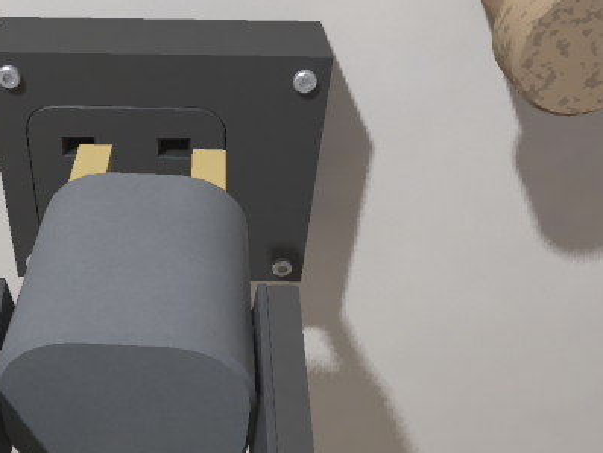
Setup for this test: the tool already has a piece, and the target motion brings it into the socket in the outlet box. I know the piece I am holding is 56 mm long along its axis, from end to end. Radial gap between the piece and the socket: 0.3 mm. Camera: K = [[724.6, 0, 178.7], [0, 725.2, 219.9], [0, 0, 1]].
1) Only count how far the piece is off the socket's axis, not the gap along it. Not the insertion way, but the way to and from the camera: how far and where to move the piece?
12.7 mm farther from the camera
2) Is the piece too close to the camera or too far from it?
Too close
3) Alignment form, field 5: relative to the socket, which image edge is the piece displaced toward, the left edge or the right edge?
Right edge
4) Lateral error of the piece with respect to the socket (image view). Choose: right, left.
Right
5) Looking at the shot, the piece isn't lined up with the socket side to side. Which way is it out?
Right
